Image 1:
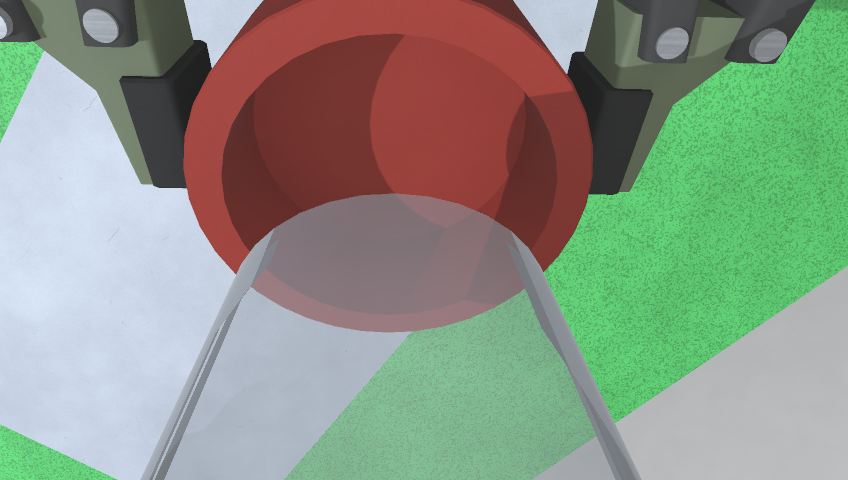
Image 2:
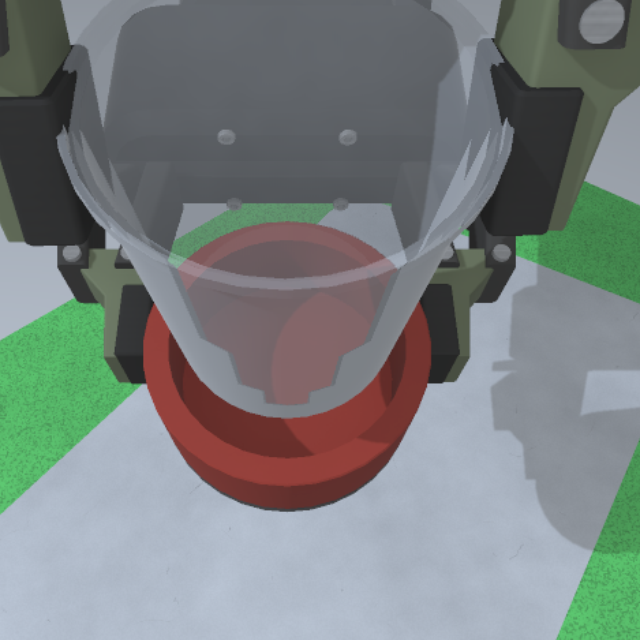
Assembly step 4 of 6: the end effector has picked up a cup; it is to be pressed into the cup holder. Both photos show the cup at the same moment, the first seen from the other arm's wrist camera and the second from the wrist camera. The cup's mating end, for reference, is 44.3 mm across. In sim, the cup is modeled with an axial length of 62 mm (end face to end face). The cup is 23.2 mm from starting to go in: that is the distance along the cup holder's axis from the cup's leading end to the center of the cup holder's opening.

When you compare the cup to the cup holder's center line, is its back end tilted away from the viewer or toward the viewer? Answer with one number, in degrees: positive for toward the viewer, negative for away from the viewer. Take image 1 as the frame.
0.1
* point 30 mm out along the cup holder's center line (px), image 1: (392, 340)
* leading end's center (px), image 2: (286, 314)
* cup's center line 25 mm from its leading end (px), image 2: (286, 249)
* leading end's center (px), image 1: (391, 323)
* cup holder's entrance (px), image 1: (391, 203)
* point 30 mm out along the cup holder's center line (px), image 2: (286, 278)
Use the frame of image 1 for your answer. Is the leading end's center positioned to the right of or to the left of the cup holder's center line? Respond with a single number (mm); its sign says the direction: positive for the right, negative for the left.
0
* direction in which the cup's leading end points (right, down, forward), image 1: [-0.03, -0.63, 0.77]
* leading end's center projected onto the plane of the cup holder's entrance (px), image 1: (391, 223)
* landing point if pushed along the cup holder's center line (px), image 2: (287, 358)
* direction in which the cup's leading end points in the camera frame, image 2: [-0.01, 0.45, 0.89]
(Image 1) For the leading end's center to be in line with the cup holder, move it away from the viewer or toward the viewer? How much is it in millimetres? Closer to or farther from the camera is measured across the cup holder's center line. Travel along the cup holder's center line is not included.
toward, 4 mm
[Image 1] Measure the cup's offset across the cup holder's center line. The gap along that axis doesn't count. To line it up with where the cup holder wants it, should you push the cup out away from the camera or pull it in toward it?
Pull in
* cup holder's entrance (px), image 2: (287, 340)
